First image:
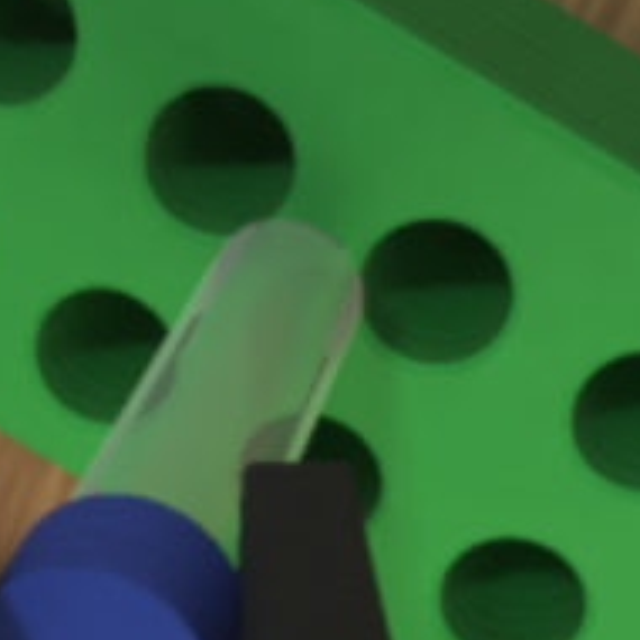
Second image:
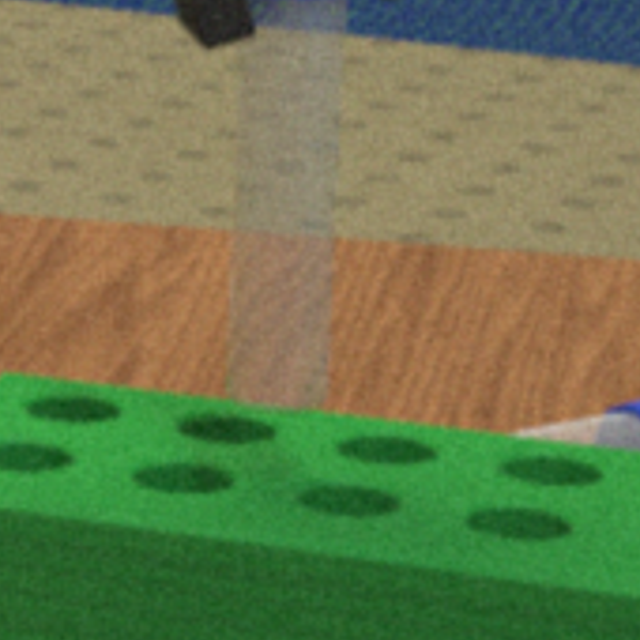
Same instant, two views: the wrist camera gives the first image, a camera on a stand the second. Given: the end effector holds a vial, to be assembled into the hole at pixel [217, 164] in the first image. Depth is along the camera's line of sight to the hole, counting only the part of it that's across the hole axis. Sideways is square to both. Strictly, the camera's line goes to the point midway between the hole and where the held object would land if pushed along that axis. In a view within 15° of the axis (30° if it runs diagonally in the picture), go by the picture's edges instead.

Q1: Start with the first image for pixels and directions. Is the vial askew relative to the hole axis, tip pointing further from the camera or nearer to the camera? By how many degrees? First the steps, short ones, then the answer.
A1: If it were straight, the vial would be seen about 24° from end-on
It's seen about 24° from end-on
Its rear end leans 24 - 24 = 0°
Answer: 0 deg
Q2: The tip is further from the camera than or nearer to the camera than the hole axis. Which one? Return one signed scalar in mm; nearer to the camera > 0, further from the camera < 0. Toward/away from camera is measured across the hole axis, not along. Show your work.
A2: The first image: tip at (287, 289), hole at (217, 164)
The second image: tip at (276, 400), hole at (348, 496)
Let g be the gap along the axis, d the offset away from the first image's camera, and s the offset to the right in the first image
s ≈ 11.5 mm
In the first image it looks 5.8 mm out along the axis: 0.37 g + 0.93 d - 0.06 s = 5.8
In the second image it looks 13.1 mm out along the axis: 0.94 g + 0.32 d + 0.07 s = 13.1
Solving: g = 12.4 mm, d = 2.1 mm
Answer: -2.1
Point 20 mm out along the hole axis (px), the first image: (169, 236)
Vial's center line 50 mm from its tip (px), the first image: (160, 535)
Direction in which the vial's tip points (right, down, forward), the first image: [0.26, -0.49, 0.83]
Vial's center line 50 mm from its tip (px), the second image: (290, 59)
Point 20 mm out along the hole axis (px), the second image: (355, 362)
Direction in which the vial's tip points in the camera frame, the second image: [0.00, 0.97, 0.24]
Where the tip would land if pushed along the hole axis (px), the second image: (272, 482)
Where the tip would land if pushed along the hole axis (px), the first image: (310, 242)
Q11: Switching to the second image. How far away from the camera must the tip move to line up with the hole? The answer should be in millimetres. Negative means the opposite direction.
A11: -4.5
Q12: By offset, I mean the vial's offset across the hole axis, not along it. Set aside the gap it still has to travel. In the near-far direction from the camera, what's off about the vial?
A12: It's too far from the camera.
